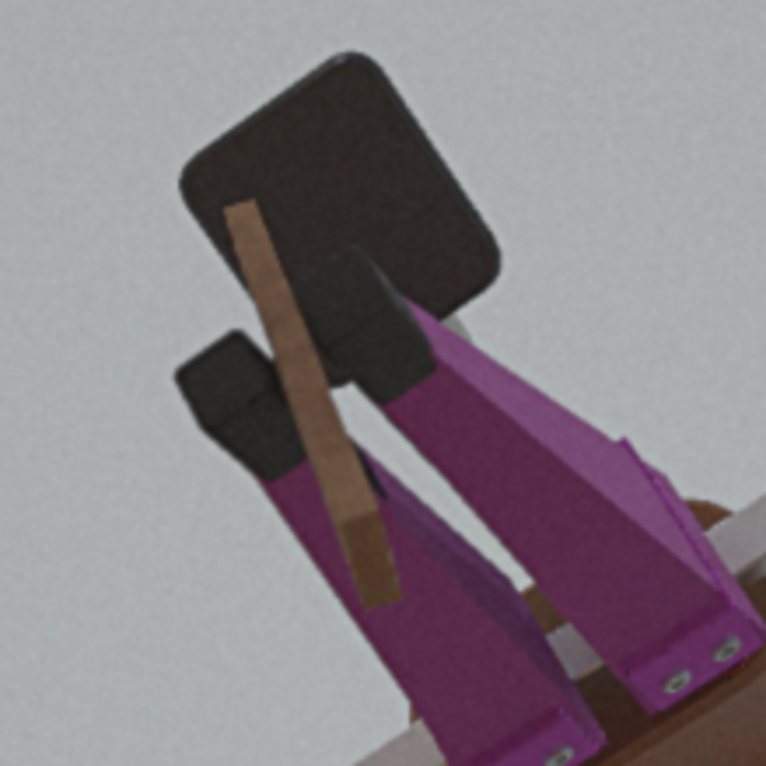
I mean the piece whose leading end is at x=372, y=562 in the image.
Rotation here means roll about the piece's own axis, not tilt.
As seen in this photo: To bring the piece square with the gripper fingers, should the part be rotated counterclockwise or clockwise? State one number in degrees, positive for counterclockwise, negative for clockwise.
+19

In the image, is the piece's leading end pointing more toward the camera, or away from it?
Toward

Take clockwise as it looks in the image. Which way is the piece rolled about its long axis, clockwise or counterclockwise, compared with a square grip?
Clockwise

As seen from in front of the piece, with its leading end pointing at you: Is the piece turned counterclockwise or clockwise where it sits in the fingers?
Clockwise

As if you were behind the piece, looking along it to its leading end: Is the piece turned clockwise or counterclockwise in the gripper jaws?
Counterclockwise
